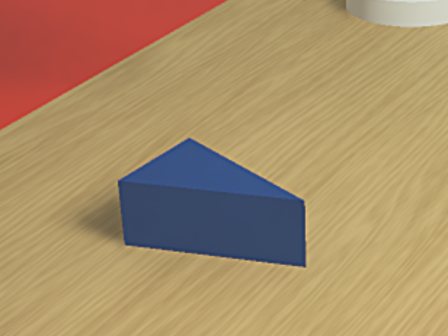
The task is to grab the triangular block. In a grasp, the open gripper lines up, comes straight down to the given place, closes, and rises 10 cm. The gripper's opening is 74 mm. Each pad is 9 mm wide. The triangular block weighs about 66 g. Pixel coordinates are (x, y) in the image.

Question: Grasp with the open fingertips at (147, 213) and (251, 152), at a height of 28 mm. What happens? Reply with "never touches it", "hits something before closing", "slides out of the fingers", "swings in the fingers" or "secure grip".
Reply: secure grip
